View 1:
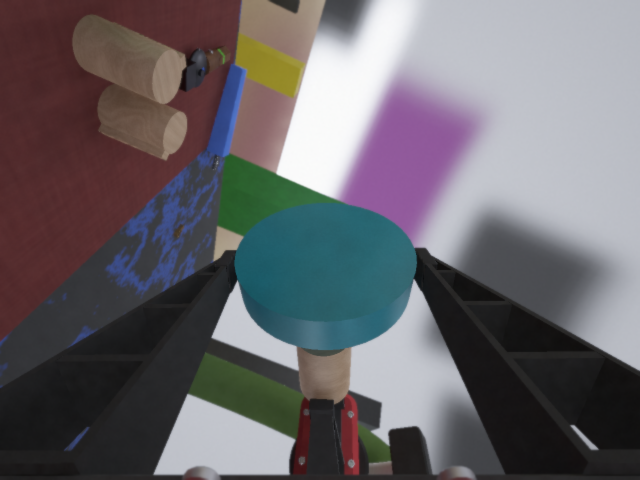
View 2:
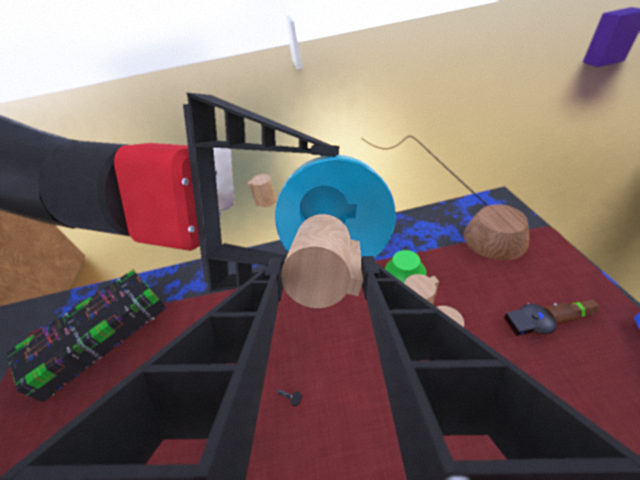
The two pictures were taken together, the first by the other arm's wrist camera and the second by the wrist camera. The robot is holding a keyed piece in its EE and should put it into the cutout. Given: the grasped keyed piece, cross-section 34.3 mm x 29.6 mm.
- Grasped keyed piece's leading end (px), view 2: [323, 240]

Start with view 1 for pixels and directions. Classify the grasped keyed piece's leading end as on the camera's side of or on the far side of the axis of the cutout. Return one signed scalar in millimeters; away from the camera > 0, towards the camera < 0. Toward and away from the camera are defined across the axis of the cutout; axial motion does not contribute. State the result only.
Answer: -0.7
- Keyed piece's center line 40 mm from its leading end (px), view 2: [316, 274]
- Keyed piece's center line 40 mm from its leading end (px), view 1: [324, 377]
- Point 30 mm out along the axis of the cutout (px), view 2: [324, 226]
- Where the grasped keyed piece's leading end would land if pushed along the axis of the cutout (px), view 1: [322, 290]
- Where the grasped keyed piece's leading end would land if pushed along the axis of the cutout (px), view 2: [322, 221]

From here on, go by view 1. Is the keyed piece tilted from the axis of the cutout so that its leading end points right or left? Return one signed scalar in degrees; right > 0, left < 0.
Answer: -0.3
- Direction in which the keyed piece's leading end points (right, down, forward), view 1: [-0.02, -0.84, -0.54]
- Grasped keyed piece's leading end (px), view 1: [323, 331]
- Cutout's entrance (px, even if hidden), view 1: [339, 289]

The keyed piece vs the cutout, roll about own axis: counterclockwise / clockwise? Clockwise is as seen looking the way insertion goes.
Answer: Clockwise

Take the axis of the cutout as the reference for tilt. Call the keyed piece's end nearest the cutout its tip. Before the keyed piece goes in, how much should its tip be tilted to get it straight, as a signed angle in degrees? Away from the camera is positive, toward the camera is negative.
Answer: -4.9°

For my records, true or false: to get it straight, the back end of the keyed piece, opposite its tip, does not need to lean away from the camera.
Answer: False
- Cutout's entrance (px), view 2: [324, 210]
